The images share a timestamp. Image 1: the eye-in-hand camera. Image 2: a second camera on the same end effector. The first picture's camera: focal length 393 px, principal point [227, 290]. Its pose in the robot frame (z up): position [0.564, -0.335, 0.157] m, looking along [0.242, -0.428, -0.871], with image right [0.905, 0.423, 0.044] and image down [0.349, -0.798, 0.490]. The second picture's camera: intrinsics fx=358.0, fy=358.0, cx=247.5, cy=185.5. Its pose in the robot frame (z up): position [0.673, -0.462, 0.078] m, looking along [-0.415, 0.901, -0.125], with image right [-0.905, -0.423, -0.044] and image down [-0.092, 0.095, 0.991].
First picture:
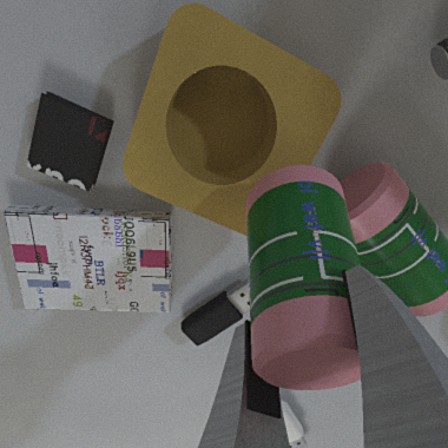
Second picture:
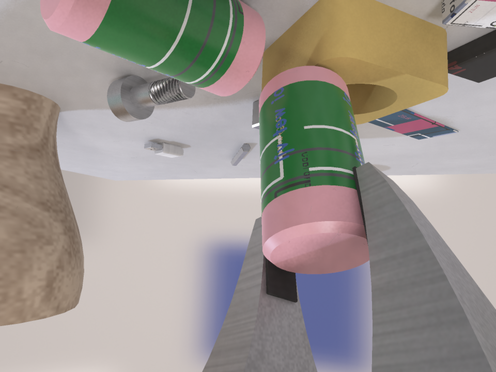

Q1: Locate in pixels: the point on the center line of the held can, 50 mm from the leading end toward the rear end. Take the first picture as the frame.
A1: [311, 335]

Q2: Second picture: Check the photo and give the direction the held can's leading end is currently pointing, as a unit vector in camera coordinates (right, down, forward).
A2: [0.00, -0.83, 0.56]

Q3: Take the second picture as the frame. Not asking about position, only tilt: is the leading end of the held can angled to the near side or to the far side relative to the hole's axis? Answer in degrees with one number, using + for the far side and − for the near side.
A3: 26

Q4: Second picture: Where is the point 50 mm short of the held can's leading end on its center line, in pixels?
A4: [317, 222]

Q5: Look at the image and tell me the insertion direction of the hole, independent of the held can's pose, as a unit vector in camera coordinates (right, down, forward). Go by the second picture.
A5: [0.04, -0.99, 0.13]

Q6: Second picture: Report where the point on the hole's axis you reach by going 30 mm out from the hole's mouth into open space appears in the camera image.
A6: [350, 171]

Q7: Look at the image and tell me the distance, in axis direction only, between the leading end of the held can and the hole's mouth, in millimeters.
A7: 8 mm

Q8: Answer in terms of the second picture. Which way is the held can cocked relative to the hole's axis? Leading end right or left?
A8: Left

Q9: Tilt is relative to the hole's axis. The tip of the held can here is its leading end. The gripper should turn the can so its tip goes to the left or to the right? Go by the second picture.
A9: So the tip goes to the right.

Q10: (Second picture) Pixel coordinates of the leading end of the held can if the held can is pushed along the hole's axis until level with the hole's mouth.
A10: [303, 77]

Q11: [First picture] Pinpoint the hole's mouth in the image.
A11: [221, 129]

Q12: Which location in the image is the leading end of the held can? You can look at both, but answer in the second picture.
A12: [302, 98]

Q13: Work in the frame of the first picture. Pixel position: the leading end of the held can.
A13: [293, 200]

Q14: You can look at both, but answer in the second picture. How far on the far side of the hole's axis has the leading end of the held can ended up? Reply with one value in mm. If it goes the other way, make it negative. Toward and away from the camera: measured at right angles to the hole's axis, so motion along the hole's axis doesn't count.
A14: -25

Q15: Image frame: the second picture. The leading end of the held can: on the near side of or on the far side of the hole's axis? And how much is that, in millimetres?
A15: Near side, 25 mm

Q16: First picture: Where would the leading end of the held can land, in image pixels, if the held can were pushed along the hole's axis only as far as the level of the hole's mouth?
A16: [289, 193]

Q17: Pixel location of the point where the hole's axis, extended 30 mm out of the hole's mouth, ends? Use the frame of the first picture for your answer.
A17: [225, 145]

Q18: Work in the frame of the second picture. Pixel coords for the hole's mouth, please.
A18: [351, 101]
